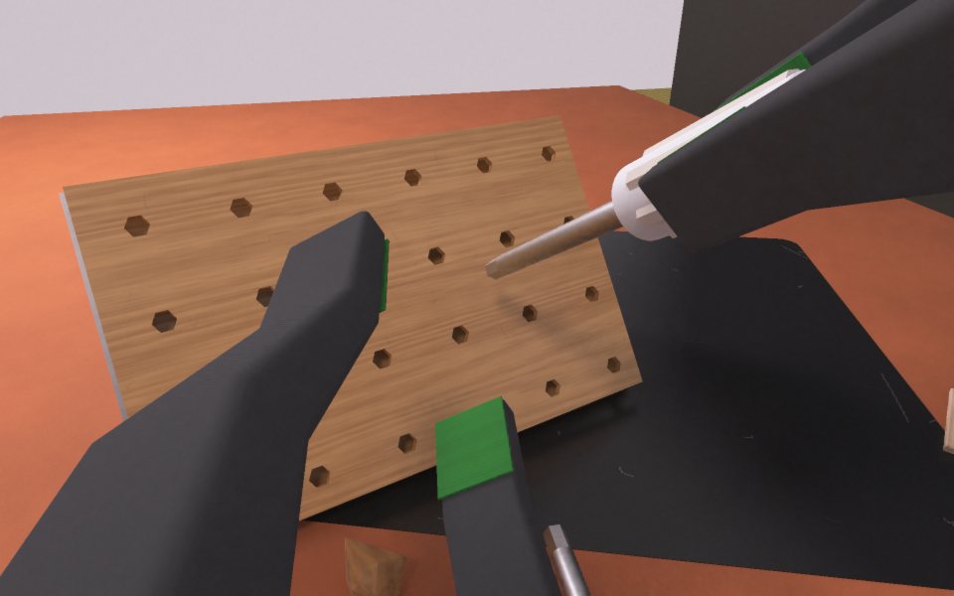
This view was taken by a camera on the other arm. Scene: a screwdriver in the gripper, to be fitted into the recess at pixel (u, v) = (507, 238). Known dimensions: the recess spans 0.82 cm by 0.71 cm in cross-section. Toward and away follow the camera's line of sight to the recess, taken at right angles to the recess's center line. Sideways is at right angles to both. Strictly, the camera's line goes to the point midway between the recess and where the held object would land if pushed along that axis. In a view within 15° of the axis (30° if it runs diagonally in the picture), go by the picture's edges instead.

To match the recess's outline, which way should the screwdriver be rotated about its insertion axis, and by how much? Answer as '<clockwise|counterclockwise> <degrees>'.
clockwise 22.9
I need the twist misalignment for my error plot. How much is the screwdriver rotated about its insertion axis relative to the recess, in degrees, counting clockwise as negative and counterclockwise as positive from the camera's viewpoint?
22.9°
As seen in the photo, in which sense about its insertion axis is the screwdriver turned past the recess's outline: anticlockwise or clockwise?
anticlockwise
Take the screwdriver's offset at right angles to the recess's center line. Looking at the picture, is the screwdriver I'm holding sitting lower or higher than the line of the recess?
lower
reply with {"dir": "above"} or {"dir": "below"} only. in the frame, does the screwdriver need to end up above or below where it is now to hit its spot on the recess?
{"dir": "above"}
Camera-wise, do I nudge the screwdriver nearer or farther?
farther
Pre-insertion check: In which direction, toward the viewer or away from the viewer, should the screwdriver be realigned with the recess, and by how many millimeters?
Away from the viewer, 27.3 mm
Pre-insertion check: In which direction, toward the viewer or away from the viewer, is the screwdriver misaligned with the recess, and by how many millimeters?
Toward the viewer, 27.3 mm
